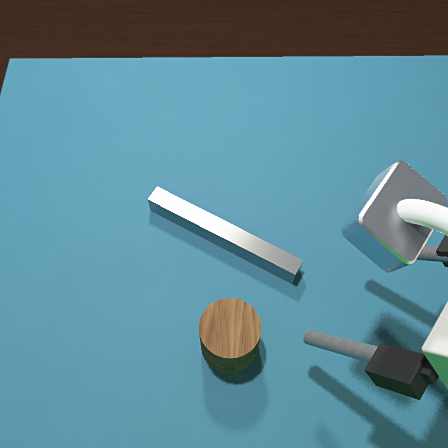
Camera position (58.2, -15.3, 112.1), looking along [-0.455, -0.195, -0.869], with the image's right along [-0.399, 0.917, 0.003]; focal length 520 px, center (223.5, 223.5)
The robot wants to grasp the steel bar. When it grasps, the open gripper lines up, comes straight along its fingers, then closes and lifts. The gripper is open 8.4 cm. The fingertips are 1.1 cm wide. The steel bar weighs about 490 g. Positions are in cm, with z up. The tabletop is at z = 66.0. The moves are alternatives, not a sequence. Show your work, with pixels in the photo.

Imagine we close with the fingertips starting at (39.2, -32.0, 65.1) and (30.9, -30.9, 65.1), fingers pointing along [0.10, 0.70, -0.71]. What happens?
Open fingertips: (145, 247) and (191, 188)
Their height above the table: -0.9 cm
Way in: a finger hits the table at (180, 173).
Answer: A finger hits the table on the way in.

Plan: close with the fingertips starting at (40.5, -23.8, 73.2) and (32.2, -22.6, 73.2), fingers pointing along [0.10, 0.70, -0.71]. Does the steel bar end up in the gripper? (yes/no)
Open fingertips: (213, 250) and (262, 180)
Their height above the table: 7.2 cm
Way in: clear.
Between the pads: nothing. They close 6.5 cm to the side of it.
Answer: no

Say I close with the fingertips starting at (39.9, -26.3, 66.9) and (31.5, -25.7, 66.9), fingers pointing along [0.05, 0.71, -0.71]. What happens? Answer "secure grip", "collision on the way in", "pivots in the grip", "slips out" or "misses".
Open fingertips: (193, 265) and (233, 199)
Their height above the table: 0.9 cm
Way in: clear.
The fingers overlap it by 2.4 cm from their tips.
Width at the pads: 1.6 cm
Once gripped, the pads press on it head-on.
Weight: about 490 g
Center of mass: (223, 234)
The pads can hold that.
Answer: secure grip

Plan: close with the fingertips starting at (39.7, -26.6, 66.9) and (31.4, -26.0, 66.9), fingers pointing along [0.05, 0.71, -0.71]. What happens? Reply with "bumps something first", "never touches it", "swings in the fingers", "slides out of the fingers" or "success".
Open fingertips: (191, 263) and (231, 197)
Their height above the table: 0.9 cm
Way in: clear.
The fingers overlap it by 2.4 cm from their tips.
Width at the pads: 1.7 cm
Once gripped, the pads press on it head-on.
Weight: about 490 g
Center of mass: (223, 234)
The pads can hold that.
Answer: success

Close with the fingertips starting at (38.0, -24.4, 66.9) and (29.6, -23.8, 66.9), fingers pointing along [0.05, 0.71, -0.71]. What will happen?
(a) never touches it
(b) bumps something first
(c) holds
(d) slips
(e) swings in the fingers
Open fingertips: (219, 256) and (257, 191)
Their height above the table: 0.9 cm
Way in: clear.
The fingers overlap it by 2.4 cm from their tips.
Width at the pads: 1.7 cm
Once gripped, the pads press on it head-on.
Weight: about 490 g
Center of mass: (223, 234)
The pads can hold that.
Answer: c

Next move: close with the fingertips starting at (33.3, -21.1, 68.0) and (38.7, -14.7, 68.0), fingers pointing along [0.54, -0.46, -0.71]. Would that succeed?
Open fingertips: (269, 224) and (313, 296)
Their height above the table: 2.0 cm
Way in: clear.
The fingers overlap it by 0.8 cm from their tips.
They meet a corner or a slope.
That's too steep for friction to hold.
Answer: No.
